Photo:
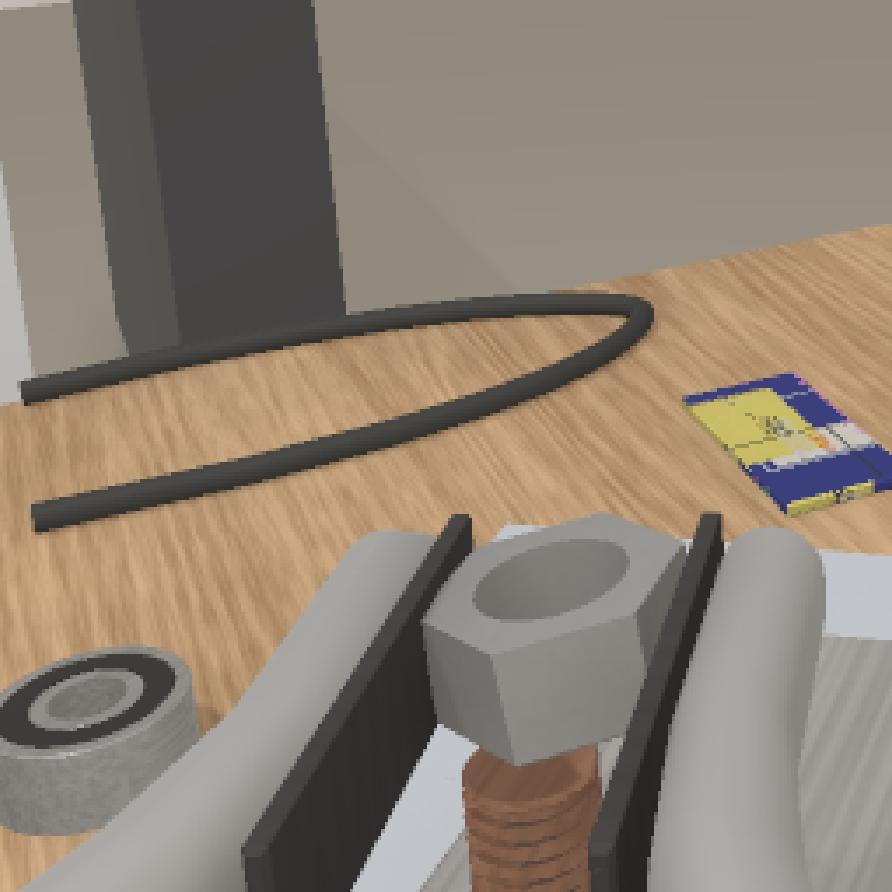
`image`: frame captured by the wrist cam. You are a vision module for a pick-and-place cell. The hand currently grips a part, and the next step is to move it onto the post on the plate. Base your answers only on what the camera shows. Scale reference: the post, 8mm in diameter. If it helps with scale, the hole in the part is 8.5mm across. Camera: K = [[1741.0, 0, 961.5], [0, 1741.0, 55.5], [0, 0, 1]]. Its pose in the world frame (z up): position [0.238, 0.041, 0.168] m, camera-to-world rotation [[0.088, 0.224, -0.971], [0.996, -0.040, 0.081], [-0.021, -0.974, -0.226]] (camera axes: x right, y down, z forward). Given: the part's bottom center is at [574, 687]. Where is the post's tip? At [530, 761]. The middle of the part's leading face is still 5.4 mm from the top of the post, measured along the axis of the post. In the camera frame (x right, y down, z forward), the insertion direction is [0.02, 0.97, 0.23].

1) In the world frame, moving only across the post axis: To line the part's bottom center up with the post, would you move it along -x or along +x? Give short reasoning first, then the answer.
Move right ≈ -2.8 mm, along [-0.18, 0.98, 0.00]
Move farther from the camera ≈ 1.9 mm, along [-0.98, -0.18, 0.00]
x: -2.8 × -0.18 + 1.9 × -0.98 = -1.4 mm
Answer: -x

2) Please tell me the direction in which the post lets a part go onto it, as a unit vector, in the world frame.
[0.00, 0.00, -1.00]

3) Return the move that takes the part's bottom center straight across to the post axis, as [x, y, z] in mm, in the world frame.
[-1.4, -3.1, 0.0]

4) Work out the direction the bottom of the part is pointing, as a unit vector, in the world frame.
[0.01, 0.12, -0.99]

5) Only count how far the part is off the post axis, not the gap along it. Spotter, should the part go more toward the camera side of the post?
No

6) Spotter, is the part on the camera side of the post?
Yes

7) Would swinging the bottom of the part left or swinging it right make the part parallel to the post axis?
left

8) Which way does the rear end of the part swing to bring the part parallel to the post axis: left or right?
right

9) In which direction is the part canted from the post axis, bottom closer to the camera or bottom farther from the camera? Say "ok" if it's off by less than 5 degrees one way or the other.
ok
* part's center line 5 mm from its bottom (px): [557, 607]
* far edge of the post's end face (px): [528, 723]
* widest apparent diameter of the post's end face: 140 px
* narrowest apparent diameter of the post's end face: 78 px
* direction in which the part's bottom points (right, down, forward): [0.14, 0.96, 0.22]
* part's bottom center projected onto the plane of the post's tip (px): [581, 772]
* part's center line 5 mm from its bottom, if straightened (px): [568, 606]
